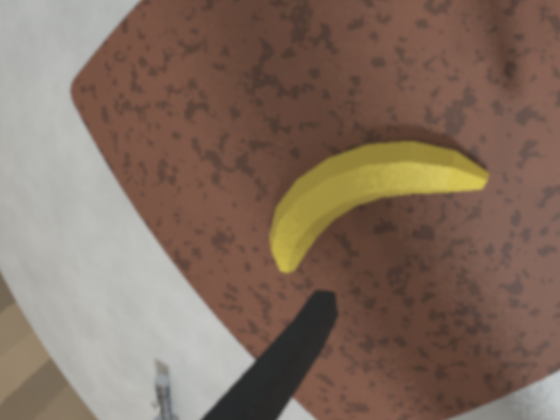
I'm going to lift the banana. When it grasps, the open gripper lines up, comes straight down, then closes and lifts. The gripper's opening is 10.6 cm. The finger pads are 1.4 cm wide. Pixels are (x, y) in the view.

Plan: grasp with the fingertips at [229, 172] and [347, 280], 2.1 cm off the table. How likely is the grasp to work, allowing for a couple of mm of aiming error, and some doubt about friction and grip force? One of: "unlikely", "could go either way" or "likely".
could go either way
